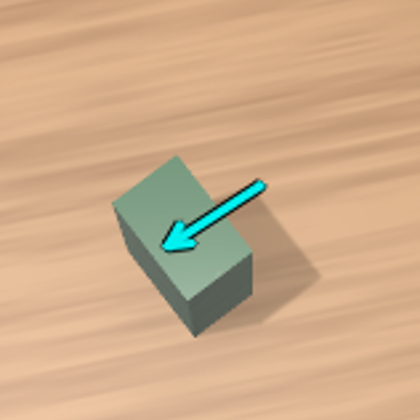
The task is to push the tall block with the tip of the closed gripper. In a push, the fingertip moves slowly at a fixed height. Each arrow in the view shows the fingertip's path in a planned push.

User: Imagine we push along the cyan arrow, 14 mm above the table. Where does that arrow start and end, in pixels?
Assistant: From (260, 185) to (168, 246)

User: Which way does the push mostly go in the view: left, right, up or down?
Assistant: left

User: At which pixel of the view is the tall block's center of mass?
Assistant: (186, 251)

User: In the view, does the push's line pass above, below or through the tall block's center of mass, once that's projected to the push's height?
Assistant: Above it

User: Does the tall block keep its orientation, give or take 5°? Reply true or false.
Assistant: false
